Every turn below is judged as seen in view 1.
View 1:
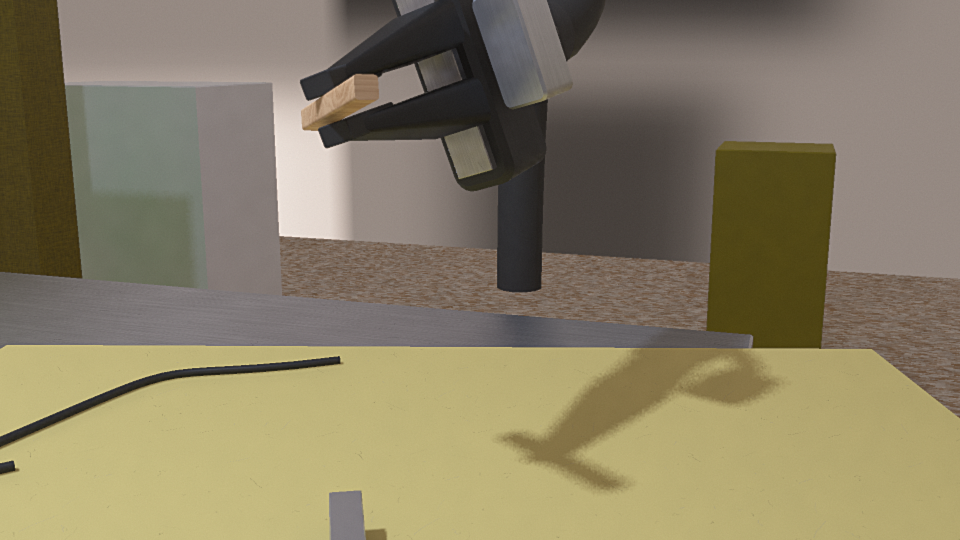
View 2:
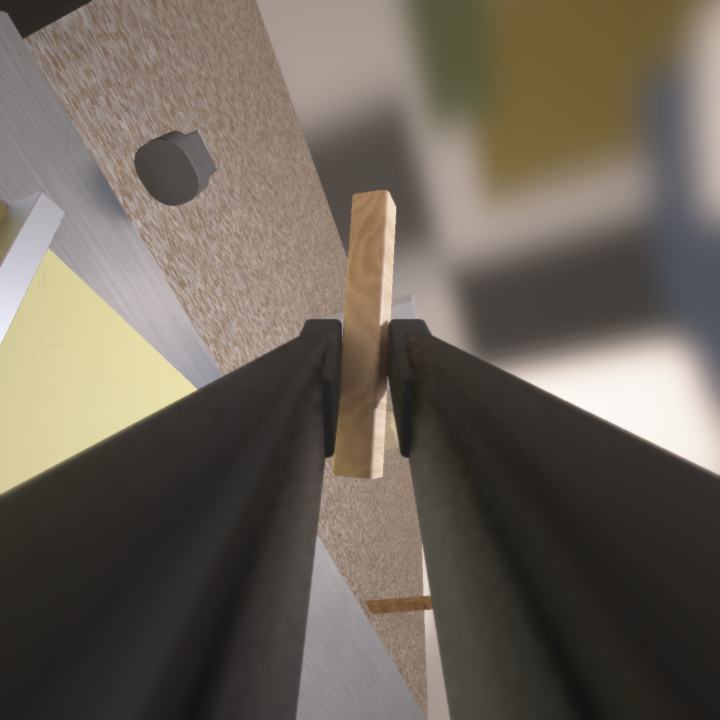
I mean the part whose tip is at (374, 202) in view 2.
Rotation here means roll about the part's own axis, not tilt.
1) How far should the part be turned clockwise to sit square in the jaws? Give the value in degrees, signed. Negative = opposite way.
-19
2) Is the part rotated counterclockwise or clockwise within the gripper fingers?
clockwise
